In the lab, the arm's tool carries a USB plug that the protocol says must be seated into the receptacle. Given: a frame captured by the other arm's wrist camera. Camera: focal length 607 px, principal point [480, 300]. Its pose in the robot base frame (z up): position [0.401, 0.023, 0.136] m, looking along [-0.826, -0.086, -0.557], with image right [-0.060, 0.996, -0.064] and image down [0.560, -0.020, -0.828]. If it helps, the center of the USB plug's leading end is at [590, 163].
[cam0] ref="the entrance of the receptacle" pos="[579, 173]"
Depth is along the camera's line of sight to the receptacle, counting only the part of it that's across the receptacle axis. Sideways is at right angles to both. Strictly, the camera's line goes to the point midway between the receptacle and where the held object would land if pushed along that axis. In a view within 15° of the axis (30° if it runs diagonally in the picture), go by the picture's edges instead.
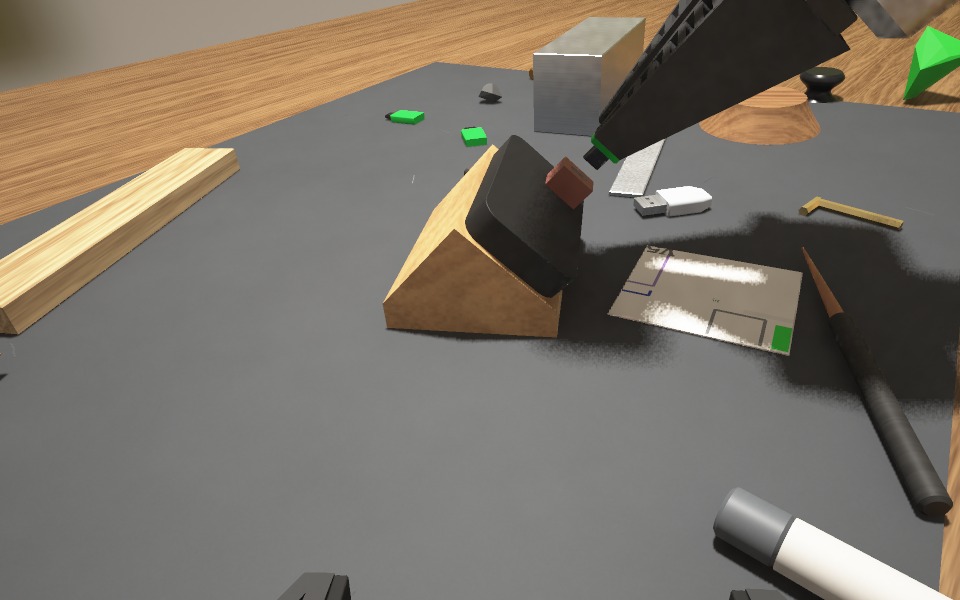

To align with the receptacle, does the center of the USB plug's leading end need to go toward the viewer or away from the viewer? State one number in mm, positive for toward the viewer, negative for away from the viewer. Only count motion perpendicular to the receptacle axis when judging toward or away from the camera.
0.0

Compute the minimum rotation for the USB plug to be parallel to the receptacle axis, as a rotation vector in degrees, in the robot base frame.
[0, 0, 0]

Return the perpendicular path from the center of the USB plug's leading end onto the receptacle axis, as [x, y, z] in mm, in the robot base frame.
[0.0, 0.0, 0.0]

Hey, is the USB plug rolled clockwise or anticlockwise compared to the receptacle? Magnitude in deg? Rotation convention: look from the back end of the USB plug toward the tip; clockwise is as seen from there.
0°
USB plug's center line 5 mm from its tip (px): [599, 154]
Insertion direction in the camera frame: [-0.63, 0.57, 0.53]
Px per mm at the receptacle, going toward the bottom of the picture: 2.5
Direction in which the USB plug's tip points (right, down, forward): [-0.62, 0.58, 0.53]
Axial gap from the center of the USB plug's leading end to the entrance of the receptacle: 6.2 mm
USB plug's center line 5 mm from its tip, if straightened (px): [599, 154]
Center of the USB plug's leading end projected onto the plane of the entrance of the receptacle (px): [579, 173]
